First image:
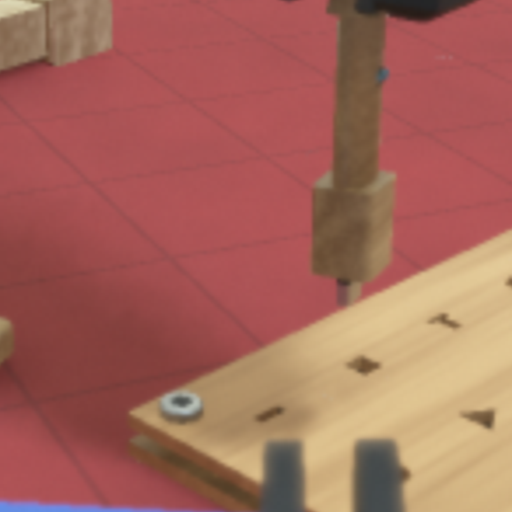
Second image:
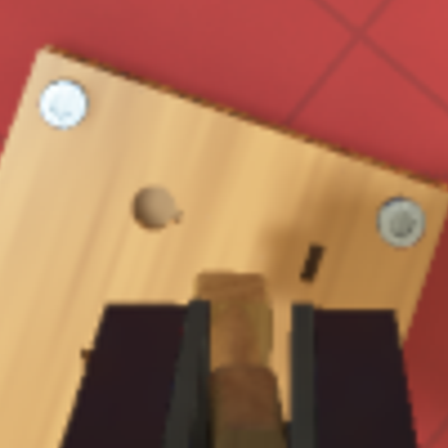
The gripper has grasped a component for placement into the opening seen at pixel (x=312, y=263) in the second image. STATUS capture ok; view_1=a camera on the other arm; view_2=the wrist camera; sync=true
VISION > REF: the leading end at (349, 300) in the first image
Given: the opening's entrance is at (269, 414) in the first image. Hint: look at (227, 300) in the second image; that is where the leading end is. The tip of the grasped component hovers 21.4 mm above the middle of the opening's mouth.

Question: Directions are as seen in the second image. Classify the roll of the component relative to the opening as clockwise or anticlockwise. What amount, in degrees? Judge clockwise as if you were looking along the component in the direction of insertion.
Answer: anticlockwise, 18°
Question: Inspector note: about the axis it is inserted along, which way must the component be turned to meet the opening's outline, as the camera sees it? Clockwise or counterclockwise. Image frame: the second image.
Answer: clockwise
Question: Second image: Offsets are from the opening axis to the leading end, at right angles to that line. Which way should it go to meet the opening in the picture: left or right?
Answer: Right
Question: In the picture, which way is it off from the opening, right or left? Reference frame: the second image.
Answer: left
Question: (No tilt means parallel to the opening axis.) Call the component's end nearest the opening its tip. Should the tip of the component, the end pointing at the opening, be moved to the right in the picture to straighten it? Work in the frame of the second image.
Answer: Yes
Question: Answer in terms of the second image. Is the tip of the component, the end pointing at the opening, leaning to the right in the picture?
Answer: No
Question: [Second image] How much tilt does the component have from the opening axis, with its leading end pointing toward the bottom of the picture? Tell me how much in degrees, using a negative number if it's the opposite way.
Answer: -1
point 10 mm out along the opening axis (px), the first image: (272, 354)
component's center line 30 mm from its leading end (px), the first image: (359, 77)
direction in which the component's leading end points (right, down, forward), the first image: [0.01, 0.86, 0.51]
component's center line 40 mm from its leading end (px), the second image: (242, 424)
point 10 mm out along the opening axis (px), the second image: (315, 283)
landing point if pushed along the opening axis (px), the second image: (229, 257)
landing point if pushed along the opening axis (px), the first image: (337, 434)
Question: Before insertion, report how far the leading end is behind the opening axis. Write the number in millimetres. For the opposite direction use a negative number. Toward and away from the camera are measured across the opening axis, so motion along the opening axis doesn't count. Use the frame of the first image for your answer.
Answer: -4.5
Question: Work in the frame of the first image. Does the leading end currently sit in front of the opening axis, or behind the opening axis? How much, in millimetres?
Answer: in front, 4.5 mm
